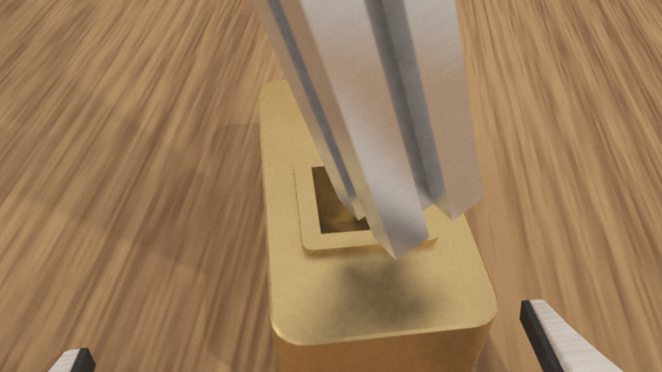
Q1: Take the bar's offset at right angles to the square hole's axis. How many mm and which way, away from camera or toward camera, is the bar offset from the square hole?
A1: 12.1 mm toward the camera.

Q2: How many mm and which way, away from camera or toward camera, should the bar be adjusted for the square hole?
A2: 12.1 mm away from the camera.

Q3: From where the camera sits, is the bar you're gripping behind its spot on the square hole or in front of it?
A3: In front

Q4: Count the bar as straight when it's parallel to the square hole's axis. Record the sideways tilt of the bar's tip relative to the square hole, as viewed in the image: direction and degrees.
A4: Right, 17°

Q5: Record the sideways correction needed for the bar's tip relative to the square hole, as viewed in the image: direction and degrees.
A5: Left, 17°

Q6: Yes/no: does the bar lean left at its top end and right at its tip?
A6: yes

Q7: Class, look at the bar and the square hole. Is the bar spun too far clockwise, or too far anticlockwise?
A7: anticlockwise

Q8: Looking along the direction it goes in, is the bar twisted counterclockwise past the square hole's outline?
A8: Yes.

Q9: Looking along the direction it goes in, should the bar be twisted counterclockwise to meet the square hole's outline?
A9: No.

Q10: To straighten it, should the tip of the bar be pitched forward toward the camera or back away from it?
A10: The tip should be pitched forward toward the camera.

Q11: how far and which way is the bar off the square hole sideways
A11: 9.5 mm right

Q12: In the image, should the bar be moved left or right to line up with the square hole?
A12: Left
